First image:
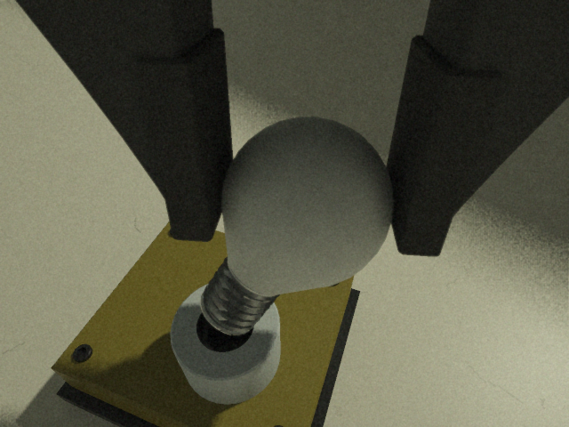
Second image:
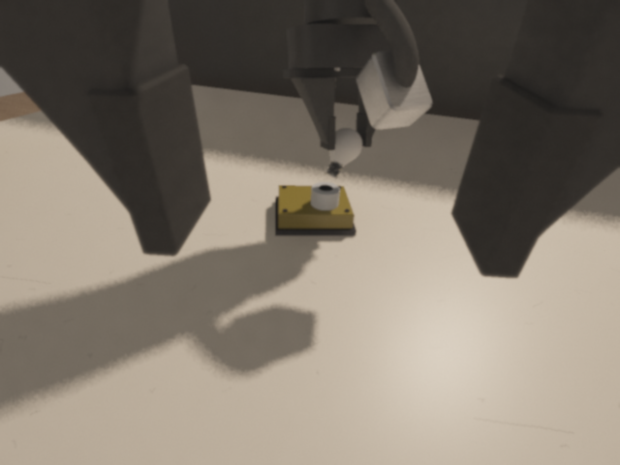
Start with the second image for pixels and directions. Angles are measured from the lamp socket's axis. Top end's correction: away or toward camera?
toward
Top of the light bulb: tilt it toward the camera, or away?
Toward
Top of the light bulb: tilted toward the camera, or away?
Away
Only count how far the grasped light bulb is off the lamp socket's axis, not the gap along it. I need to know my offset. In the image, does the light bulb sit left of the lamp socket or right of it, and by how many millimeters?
Right of it, 3.4 mm
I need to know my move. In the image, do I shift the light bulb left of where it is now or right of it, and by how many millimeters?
Left of it, 3.4 mm
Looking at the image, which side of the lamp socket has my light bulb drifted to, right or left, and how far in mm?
Right, 3.4 mm
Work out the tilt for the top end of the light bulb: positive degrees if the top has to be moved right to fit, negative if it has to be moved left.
-20°
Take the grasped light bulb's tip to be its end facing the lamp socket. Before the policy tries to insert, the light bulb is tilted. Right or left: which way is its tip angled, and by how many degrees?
Left, 20 degrees
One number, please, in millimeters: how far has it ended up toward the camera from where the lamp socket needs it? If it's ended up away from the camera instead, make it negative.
+1.8 mm
